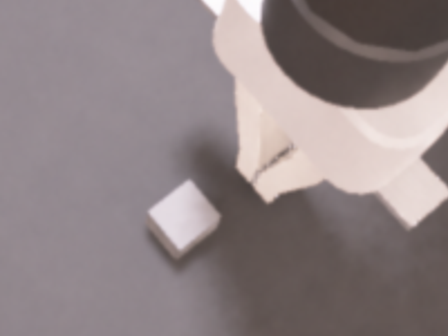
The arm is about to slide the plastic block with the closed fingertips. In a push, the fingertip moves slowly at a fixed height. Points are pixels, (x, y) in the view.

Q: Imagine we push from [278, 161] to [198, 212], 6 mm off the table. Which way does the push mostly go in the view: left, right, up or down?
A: left

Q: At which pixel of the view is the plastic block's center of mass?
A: [182, 220]

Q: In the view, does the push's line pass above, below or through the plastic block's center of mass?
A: Through it

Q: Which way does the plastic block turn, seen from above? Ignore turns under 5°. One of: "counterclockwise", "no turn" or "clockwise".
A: no turn
